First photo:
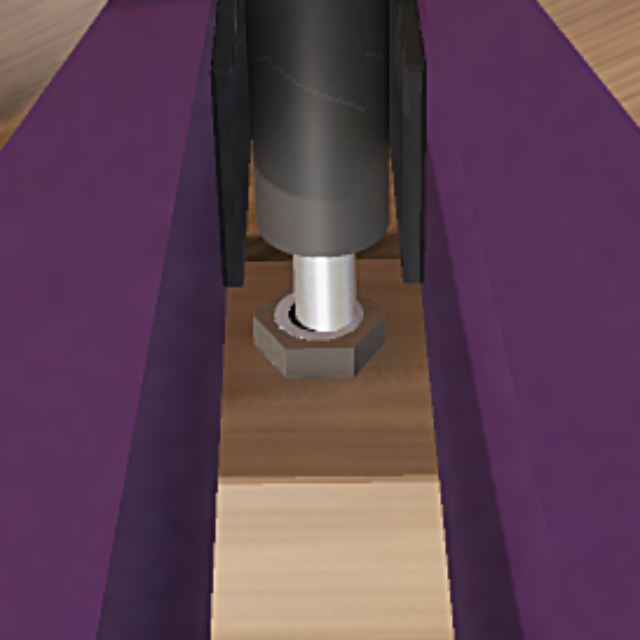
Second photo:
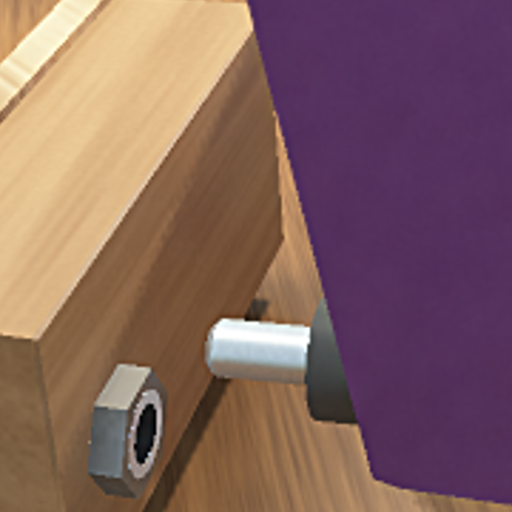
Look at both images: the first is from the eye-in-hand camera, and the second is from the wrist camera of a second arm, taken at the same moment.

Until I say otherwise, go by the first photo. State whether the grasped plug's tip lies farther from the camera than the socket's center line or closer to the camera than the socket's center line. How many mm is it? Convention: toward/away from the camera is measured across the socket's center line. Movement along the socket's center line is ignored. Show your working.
The first photo: leading end at (326,319), socket at (318,313)
The second photo: leading end at (212,346), socket at (145,433)
Let g be the gap along the axis, d the offset away from the first photo's camera, and s the offset to the right in the first photo
s ≈ 0.7 mm
In the first photo it looks -0.5 mm out along the axis: 0.81 g + 0.58 d = -0.5
In the second photo it looks -8.9 mm across the axis (down is positive): 0.73 d + 0.68 s = -8.9
Solving: g = 8.6 mm, d = -12.8 mm
=> 12.8 mm closer
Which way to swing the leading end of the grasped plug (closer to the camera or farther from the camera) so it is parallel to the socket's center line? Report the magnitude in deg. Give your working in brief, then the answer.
Leading end at (326,319)
30 mm back along its center line: (317,26)
If it were straight, that would be at (319,20)
The difference has a component of 5.4 px closer to the camera
At about 5.26 px/mm, that's 5.4 / 5.26 = 1.0 mm
Its back end leans asin(1.0 / 30) = 2° that way, so its leading end points farther from the camera
=> 2° closer
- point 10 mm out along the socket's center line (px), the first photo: (316,229)
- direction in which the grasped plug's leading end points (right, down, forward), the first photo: [0.05, 0.86, 0.50]
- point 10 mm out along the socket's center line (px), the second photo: (238,447)
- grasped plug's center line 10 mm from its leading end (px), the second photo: (312,356)
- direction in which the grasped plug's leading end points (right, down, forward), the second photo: [-0.96, -0.04, 0.26]
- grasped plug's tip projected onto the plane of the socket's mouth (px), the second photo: (129,336)
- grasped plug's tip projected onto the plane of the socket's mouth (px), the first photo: (327,393)
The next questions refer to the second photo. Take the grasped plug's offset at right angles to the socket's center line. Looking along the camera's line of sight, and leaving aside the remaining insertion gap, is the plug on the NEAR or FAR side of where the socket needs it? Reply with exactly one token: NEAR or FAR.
NEAR
